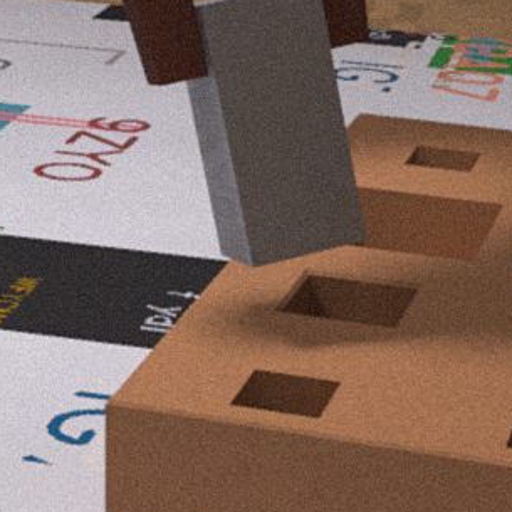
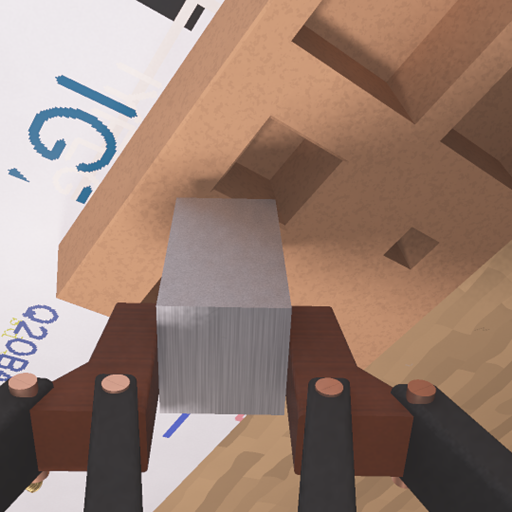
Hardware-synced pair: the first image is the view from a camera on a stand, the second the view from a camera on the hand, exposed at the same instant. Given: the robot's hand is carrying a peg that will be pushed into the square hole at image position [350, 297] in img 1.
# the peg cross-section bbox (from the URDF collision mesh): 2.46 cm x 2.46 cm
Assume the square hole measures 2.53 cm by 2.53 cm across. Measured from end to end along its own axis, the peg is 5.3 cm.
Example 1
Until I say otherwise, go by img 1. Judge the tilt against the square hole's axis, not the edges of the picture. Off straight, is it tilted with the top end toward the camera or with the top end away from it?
Top away
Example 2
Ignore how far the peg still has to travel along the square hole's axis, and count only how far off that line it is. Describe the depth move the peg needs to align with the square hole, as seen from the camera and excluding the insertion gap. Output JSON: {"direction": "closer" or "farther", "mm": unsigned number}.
{"direction": "farther", "mm": 14}
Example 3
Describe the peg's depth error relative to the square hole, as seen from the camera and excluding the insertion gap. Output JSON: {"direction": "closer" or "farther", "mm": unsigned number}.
{"direction": "closer", "mm": 14}
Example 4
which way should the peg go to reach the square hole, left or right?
right
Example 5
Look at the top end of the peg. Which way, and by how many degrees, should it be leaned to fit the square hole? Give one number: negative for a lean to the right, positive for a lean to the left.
-14°
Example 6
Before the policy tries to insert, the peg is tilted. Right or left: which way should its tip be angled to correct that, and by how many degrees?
Left, 14 degrees
